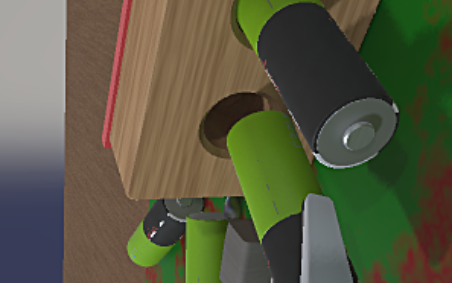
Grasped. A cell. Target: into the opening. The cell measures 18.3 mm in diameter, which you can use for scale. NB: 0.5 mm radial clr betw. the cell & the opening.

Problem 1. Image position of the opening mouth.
(240, 126)

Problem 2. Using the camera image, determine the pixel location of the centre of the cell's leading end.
(259, 133)

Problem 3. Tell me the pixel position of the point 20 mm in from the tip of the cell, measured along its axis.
(282, 193)

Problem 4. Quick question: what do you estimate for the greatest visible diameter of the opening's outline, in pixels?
73

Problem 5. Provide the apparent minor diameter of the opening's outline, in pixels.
53

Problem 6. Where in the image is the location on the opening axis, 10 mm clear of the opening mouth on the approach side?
(252, 150)

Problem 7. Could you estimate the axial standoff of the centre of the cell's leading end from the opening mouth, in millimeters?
4

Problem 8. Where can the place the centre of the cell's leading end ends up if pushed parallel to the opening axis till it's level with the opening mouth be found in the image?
(255, 125)

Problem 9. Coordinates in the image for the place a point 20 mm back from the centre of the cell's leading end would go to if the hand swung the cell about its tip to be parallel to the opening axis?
(286, 185)

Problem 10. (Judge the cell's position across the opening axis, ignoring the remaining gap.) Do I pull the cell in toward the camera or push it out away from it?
Pull it in toward the camera, 2 mm.

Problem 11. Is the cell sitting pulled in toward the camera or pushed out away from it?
Pushed out away from the camera, 2 mm.

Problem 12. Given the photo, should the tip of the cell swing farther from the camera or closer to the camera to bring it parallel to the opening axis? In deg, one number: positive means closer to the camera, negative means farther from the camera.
-7

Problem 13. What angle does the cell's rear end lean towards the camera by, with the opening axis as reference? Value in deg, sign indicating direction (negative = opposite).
-7
